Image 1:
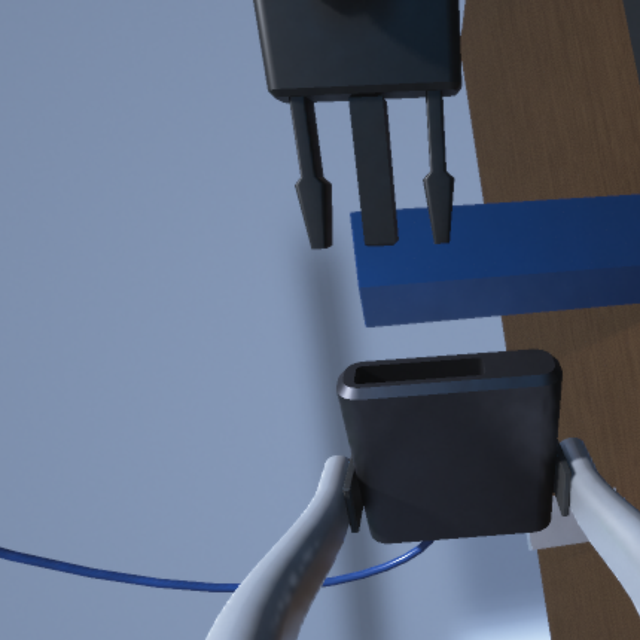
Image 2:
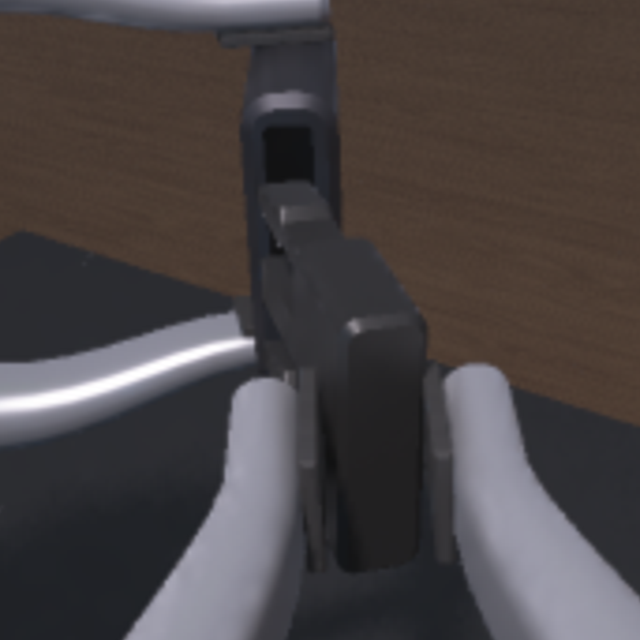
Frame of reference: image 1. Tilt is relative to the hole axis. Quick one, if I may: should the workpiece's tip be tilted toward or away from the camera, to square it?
Away

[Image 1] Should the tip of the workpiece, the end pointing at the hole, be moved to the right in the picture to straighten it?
Yes

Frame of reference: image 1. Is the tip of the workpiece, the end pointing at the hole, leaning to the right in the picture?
No

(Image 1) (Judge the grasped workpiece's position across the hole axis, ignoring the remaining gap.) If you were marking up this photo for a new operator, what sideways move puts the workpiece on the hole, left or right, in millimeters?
Right, 4.5 mm
